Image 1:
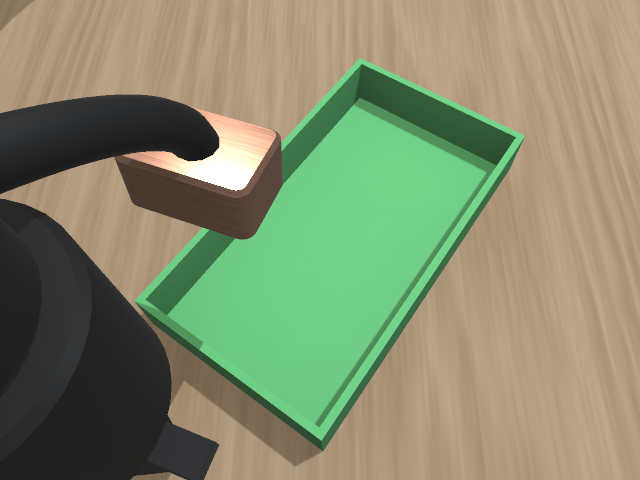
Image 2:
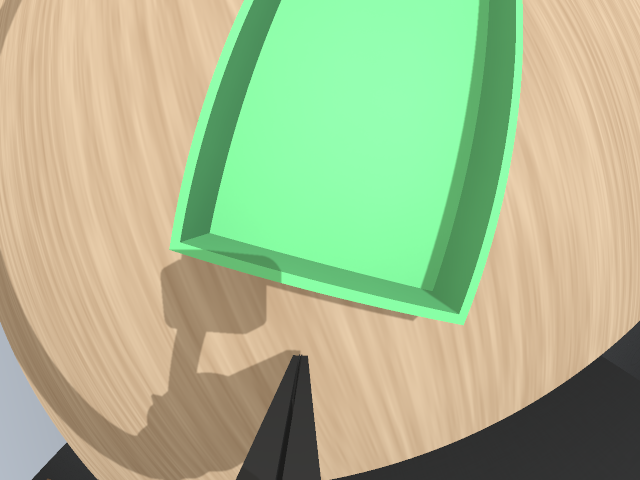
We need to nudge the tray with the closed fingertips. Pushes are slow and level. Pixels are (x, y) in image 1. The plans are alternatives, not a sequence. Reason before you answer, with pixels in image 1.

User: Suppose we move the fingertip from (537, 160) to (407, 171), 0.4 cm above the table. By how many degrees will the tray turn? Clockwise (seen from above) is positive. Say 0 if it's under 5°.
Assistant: Center of mass: (343, 233)
Looking along the push, its line passes 4.5 cm right of the center of mass.
Pushing on the right turns it counterclockwise.
Answer: -23

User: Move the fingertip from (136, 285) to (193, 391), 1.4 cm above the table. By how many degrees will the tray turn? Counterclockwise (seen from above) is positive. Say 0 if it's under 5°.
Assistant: Center of mass: (343, 233)
Looking along the push, its line passes 11.5 cm right of the center of mass.
Pushing on the right turns it counterclockwise.
Answer: 20
